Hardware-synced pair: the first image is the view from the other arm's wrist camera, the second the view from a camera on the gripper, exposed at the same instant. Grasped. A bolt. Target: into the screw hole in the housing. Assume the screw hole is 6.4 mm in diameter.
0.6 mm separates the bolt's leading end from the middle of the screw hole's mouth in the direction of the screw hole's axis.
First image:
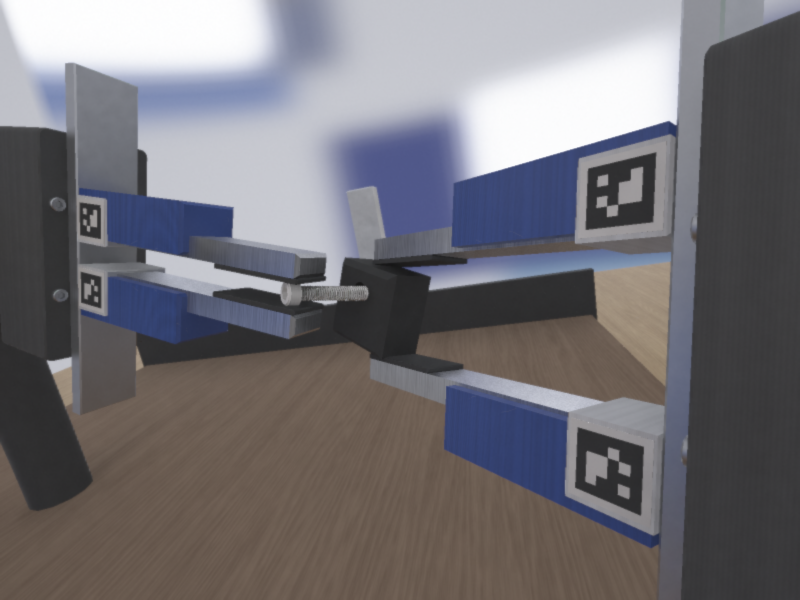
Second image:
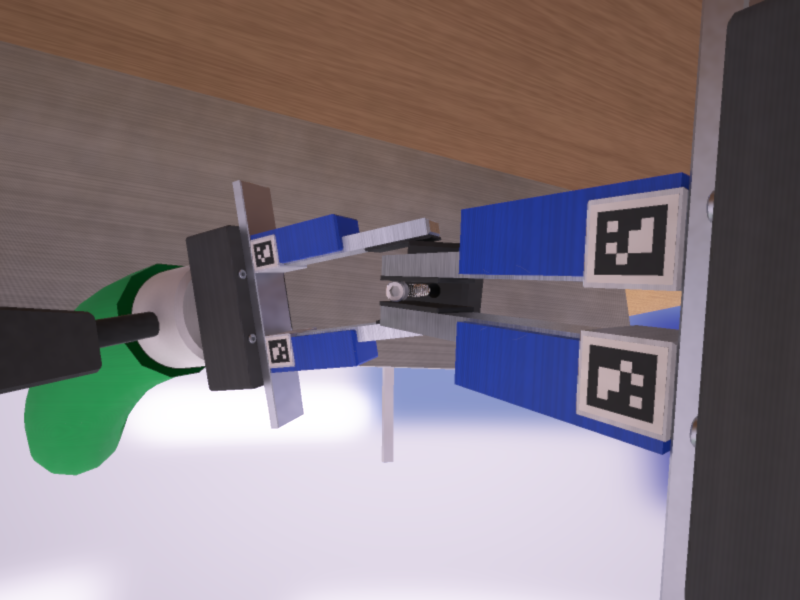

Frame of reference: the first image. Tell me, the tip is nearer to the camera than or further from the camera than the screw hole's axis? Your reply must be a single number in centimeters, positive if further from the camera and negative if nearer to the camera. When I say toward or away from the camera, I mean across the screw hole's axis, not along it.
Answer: -0.40
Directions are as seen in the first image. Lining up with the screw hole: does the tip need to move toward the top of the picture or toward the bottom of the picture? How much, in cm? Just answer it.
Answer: up, 0.09 cm
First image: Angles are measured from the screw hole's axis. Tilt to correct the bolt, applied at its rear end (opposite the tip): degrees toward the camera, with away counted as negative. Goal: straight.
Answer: 6°
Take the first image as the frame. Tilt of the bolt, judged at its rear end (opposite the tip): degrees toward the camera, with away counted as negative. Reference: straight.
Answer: -6°
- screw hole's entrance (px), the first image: x=359, y=290
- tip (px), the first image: x=365, y=293
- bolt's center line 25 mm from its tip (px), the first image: x=297, y=293
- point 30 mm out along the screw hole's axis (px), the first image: x=282, y=290
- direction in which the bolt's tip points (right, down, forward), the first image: [0.79, -0.01, 0.61]
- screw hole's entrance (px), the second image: x=433, y=290
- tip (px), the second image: x=424, y=290
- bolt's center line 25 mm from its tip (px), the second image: x=399, y=291
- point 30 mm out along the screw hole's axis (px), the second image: x=396, y=293
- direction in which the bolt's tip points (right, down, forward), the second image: [0.42, -0.04, 0.91]
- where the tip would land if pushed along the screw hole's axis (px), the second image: x=425, y=290
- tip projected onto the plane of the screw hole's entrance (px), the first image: x=366, y=293
